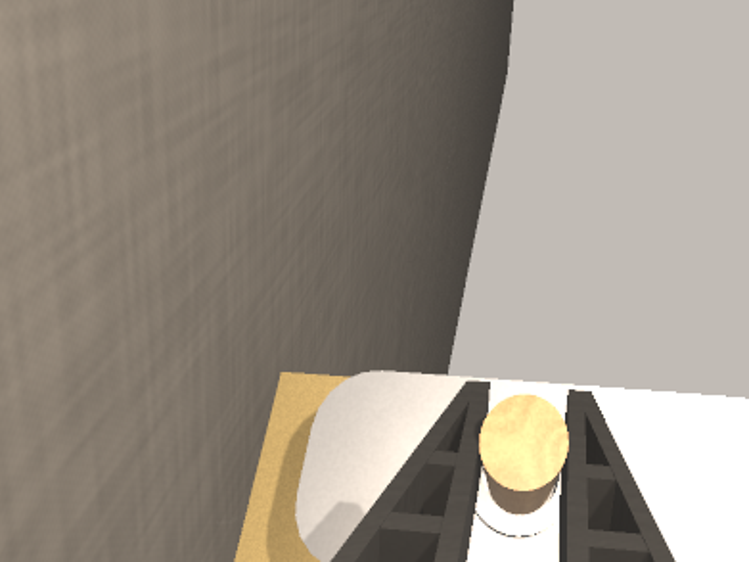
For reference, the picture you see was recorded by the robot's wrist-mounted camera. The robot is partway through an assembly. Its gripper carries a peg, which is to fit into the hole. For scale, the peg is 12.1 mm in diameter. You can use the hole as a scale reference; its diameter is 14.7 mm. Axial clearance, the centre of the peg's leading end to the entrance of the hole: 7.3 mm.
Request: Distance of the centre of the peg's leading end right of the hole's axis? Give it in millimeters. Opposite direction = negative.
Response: -0.4

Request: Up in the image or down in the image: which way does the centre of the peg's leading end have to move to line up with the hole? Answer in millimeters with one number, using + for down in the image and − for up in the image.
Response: -1.8

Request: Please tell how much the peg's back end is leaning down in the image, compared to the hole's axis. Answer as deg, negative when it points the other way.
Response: 0

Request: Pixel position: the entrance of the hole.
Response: [521, 471]

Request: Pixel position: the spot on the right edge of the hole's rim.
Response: [559, 472]

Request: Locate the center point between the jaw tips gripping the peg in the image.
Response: [526, 419]

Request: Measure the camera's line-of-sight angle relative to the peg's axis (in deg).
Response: 6°

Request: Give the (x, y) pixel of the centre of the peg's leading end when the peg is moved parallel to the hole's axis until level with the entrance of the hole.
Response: [518, 482]

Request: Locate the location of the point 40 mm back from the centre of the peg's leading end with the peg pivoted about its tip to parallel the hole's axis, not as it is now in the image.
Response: [534, 440]
